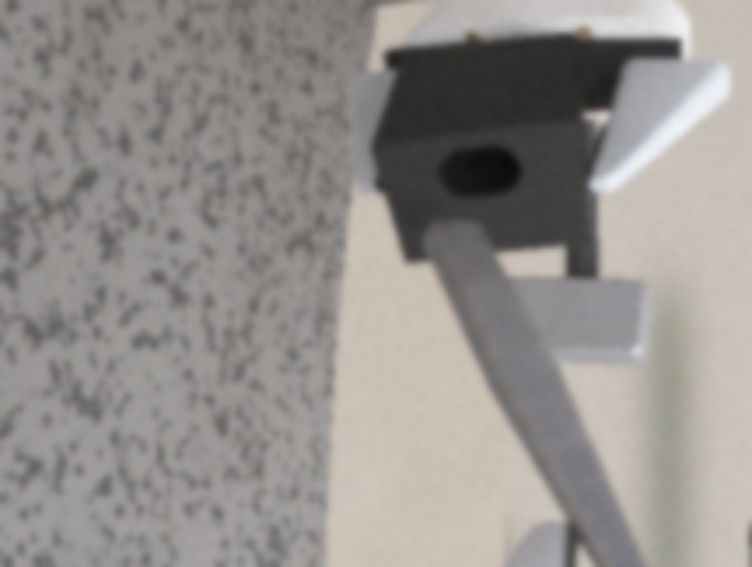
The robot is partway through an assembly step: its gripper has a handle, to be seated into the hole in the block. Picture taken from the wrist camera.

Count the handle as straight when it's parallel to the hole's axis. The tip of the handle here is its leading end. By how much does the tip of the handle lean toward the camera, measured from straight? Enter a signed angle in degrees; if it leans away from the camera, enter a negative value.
-6.6°

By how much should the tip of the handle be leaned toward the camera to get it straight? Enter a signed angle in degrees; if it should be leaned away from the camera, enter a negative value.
6.6°

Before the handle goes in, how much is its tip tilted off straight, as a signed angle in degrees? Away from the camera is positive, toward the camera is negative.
+6.6°

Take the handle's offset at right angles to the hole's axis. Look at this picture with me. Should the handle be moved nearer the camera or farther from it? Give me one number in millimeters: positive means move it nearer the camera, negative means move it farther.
+2 mm

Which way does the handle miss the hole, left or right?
left

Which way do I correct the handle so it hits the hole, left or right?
right

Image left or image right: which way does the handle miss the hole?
Image left

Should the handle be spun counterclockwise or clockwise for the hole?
Counterclockwise

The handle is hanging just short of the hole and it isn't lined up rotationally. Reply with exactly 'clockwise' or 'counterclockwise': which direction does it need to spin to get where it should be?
counterclockwise

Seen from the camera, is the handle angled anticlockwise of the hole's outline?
No

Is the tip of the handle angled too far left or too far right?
Too far left

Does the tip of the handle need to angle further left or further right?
Further right
